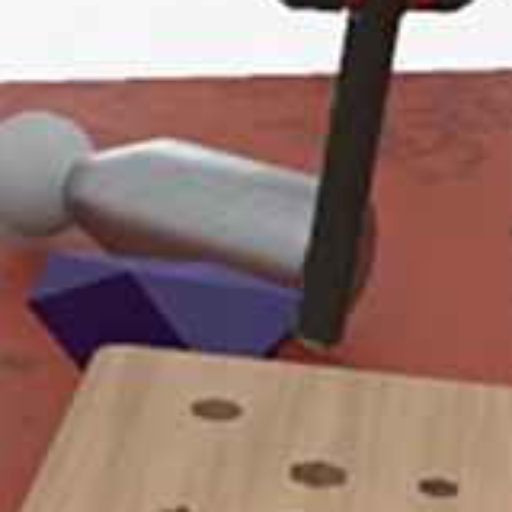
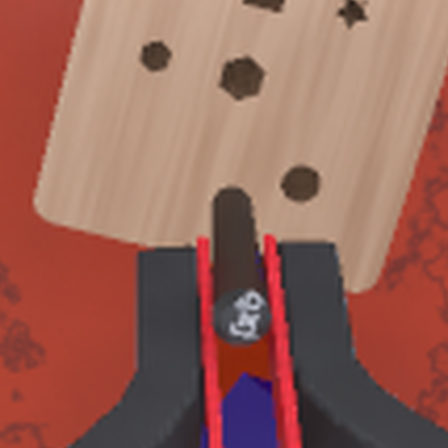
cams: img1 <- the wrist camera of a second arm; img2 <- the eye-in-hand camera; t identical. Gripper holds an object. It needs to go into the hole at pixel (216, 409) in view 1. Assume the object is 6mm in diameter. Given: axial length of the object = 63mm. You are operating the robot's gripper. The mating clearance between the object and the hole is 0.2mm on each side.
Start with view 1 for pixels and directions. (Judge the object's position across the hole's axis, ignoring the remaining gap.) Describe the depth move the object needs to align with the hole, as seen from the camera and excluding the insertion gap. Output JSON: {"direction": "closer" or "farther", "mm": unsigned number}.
{"direction": "closer", "mm": 1.7}
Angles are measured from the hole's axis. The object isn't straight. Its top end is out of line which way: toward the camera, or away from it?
toward
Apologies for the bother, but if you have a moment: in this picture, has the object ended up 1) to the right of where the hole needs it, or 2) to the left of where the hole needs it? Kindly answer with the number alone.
1
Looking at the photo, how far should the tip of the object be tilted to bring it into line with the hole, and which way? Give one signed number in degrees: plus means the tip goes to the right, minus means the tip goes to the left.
4°
